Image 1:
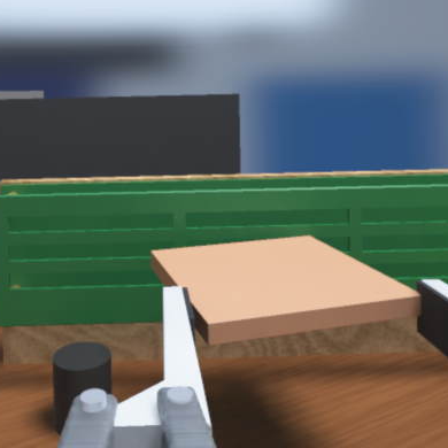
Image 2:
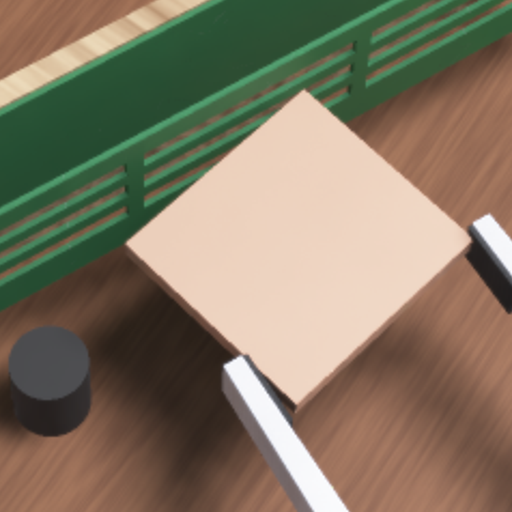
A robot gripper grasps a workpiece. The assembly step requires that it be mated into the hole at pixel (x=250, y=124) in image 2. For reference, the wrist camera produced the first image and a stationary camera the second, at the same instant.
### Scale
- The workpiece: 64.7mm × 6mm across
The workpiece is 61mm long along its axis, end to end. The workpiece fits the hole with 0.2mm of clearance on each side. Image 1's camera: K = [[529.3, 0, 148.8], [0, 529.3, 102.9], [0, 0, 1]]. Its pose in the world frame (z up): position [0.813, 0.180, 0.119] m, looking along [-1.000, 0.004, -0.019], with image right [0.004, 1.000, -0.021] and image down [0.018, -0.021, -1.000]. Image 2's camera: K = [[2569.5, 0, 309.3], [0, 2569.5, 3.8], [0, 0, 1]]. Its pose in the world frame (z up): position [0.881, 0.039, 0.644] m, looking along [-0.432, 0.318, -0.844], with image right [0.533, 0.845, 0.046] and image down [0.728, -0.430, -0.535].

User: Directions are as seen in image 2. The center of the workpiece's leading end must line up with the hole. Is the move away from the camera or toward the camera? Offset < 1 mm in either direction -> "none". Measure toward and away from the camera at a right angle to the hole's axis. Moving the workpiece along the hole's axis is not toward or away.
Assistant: Away

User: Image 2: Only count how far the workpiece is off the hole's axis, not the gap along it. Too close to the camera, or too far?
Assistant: Too close.

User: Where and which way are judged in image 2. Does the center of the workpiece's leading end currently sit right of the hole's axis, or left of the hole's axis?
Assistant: Left

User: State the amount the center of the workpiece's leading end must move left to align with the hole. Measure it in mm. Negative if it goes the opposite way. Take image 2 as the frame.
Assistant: -14

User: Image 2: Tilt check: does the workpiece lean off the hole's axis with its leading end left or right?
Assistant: Left

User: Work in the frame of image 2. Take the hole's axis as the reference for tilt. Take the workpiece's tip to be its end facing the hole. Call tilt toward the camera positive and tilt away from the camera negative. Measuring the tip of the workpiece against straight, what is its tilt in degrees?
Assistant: +5.0°

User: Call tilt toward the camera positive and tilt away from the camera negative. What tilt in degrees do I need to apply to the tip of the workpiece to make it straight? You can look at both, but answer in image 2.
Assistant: -5.0°
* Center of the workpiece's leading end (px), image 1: (233, 250)
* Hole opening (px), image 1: (268, 246)
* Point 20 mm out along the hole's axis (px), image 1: (281, 262)
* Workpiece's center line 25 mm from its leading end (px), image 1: (262, 273)
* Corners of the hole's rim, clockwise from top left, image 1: (186, 240), (349, 236), (349, 252), (186, 256)
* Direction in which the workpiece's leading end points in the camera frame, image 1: [-0.24, -0.03, 0.97]
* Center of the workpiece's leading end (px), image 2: (215, 169)
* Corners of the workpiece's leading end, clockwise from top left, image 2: (124, 243), (303, 88), (302, 100), (124, 253)
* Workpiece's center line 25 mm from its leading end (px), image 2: (284, 232)
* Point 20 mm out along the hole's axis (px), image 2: (291, 181)
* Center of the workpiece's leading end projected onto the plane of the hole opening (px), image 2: (200, 148)
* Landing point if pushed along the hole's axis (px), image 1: (229, 245)

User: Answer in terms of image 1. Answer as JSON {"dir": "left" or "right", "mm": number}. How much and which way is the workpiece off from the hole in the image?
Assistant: {"dir": "left", "mm": 15}
